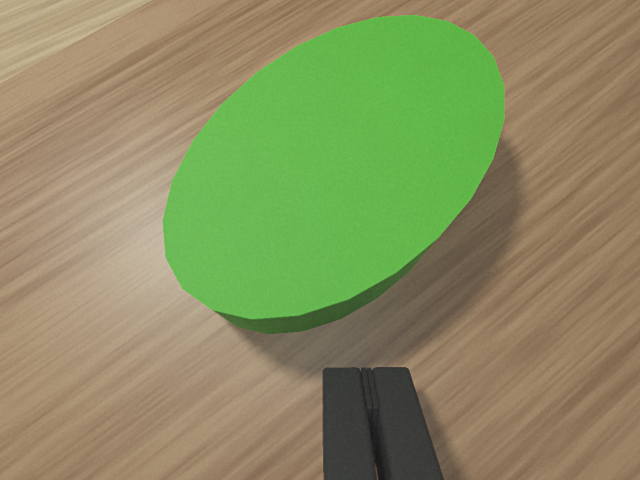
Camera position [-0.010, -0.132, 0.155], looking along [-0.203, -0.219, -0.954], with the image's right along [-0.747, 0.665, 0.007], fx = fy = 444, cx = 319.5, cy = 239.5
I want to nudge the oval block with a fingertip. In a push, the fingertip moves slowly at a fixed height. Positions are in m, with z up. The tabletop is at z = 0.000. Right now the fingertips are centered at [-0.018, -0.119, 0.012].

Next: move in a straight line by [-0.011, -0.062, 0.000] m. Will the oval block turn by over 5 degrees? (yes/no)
yes

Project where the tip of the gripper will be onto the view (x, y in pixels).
[262, 227]

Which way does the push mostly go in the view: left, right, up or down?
up

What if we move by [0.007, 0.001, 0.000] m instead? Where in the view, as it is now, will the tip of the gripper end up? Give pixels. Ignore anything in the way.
[351, 413]

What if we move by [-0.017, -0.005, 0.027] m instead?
[411, 336]

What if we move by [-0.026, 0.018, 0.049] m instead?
[543, 383]
